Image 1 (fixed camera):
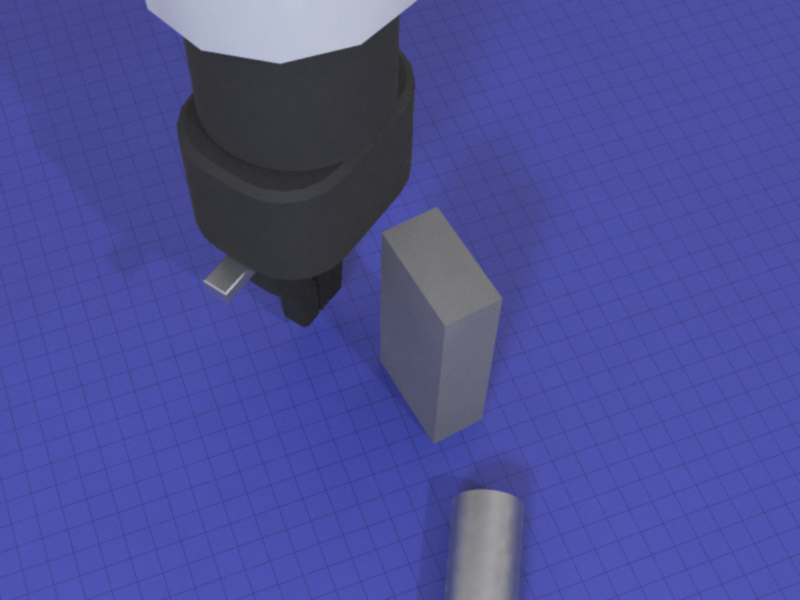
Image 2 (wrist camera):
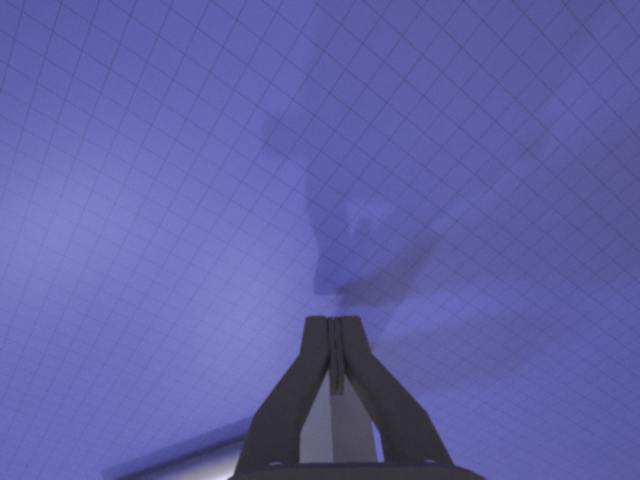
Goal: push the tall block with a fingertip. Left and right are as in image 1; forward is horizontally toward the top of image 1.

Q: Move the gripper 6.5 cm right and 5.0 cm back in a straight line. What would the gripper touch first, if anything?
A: The tall block
